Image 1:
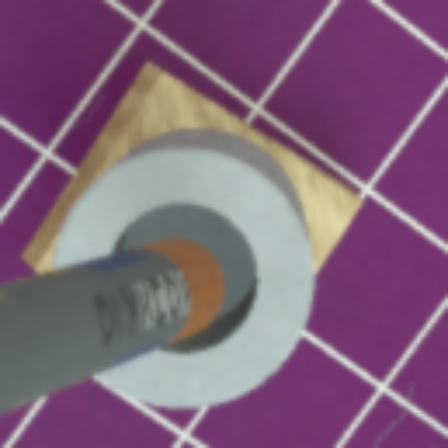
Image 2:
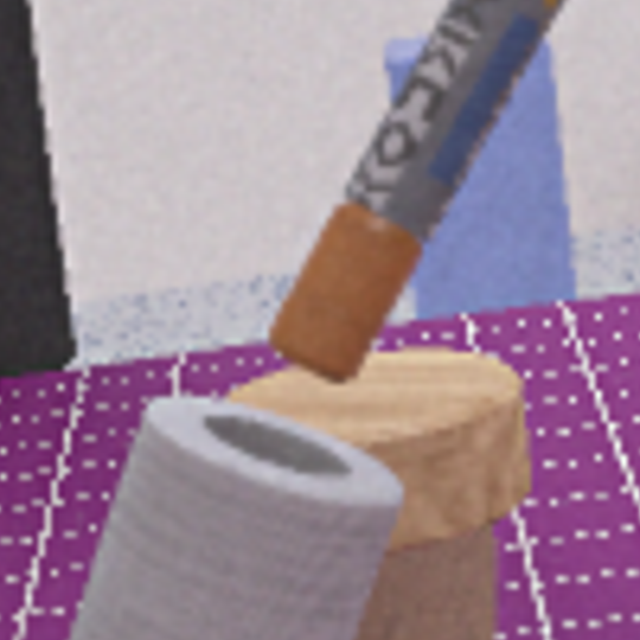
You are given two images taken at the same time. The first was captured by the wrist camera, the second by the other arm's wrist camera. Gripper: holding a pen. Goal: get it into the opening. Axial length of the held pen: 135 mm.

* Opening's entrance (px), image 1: (182,278)
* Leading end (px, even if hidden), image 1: (179,286)
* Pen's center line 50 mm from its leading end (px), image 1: (9,345)
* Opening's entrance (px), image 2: (277,446)
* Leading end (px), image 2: (305,367)
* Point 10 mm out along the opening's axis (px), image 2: (318,331)
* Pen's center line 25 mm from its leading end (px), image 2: (455,93)
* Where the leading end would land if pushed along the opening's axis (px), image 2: (276,446)
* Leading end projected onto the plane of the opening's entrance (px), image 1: (181,279)
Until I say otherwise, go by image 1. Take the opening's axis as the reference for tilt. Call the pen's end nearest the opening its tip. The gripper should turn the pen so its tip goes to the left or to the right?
So the tip goes to the left.
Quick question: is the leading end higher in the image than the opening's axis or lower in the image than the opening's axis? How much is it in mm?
0 mm
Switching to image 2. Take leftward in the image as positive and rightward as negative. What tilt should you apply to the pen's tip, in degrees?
-9°
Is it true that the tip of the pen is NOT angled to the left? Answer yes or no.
no
